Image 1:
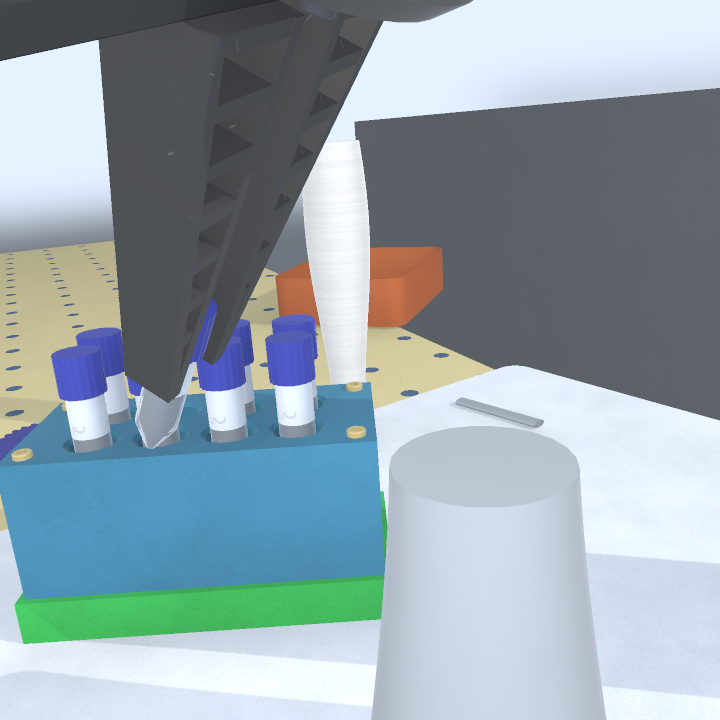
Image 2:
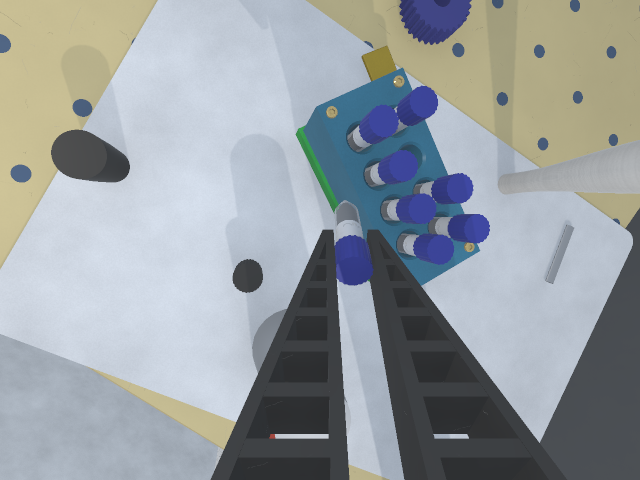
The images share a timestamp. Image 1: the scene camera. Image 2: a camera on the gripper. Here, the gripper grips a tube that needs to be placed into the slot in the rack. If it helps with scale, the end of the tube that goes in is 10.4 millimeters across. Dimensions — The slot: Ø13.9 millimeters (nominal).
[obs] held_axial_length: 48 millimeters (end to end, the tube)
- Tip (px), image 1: (150, 445)
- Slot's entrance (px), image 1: (175, 411)
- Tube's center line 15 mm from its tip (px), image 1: (160, 405)
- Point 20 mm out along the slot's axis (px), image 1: (166, 350)
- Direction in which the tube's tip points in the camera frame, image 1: [-0.34, 0.71, 0.62]
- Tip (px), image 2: (345, 202)
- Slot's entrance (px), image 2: (411, 157)
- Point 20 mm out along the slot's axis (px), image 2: (433, 149)
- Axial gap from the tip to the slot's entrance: 7 mm
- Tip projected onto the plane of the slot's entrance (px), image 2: (340, 203)
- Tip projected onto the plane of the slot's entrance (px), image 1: (154, 471)
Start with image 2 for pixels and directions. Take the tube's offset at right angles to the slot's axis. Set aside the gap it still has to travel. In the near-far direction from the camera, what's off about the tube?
It's too near the camera.
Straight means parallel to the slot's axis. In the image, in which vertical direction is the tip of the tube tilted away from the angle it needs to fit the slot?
Up
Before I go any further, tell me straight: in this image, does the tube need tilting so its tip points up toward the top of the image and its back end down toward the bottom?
No
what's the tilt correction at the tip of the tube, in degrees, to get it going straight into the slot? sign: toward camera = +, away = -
+21°
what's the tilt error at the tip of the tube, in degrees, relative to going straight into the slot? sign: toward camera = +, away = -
-21°
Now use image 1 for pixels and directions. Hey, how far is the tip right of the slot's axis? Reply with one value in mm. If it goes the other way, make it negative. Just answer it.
-8
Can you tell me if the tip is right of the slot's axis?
No
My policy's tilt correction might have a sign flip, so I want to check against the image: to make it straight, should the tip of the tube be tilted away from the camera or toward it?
The tip should be tilted toward the camera.
